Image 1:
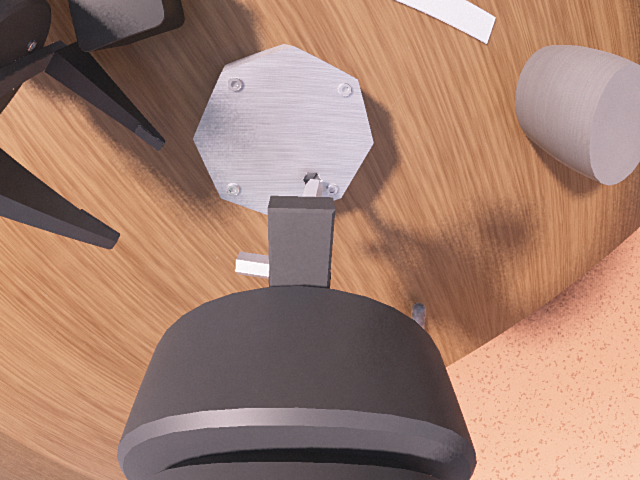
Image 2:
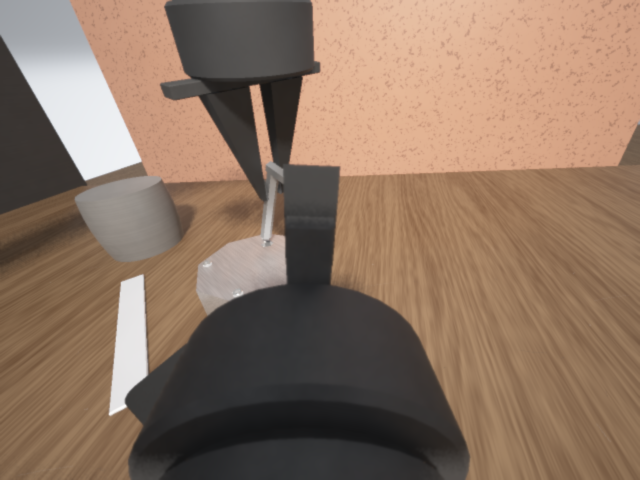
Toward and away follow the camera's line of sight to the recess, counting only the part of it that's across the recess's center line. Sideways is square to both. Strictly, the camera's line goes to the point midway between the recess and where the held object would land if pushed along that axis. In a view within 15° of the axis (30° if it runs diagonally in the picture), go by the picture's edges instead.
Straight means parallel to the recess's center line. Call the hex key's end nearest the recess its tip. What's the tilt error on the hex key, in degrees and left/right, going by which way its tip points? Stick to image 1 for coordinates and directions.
20° right
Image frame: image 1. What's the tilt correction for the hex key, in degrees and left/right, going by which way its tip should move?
20° left
